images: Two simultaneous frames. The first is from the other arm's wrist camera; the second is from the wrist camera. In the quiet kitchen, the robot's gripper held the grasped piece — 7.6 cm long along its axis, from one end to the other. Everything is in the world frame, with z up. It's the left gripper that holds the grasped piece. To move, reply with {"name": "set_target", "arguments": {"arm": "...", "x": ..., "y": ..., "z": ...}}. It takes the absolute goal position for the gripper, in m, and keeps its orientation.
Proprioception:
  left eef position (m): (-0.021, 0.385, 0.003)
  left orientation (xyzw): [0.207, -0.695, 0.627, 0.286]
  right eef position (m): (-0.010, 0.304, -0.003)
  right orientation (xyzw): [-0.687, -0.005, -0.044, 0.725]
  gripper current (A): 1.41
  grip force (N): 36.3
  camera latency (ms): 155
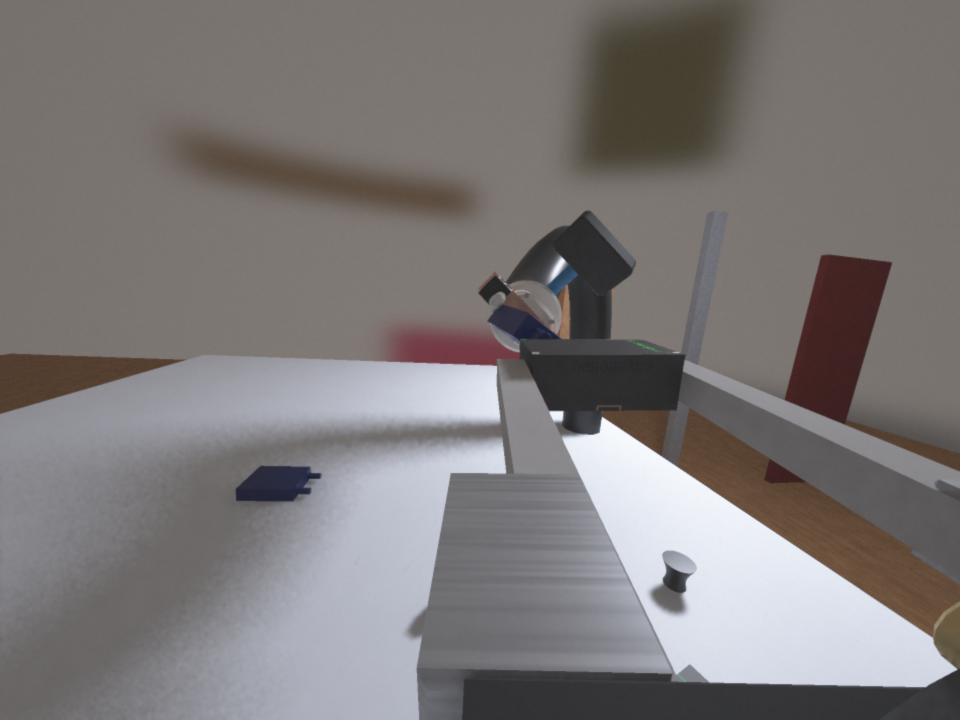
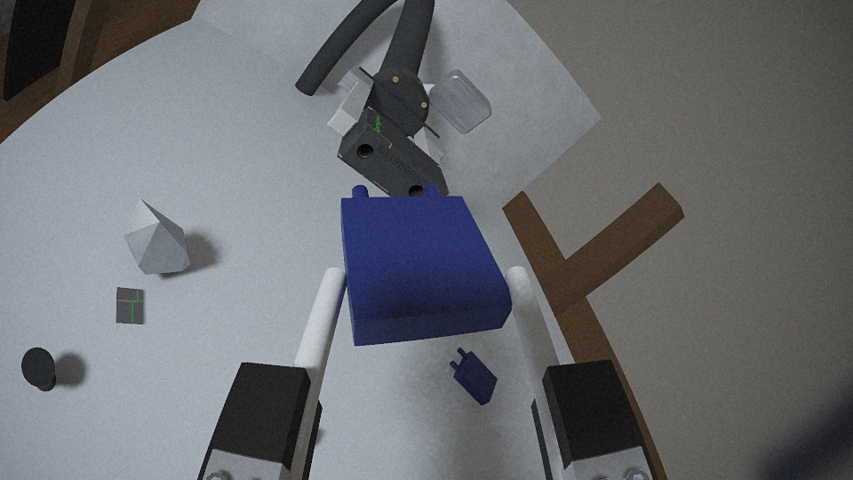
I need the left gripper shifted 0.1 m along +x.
{"name": "set_target", "arguments": {"arm": "left", "x": 0.079, "y": 0.385, "z": 0.003}}
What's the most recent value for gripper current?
1.41 A
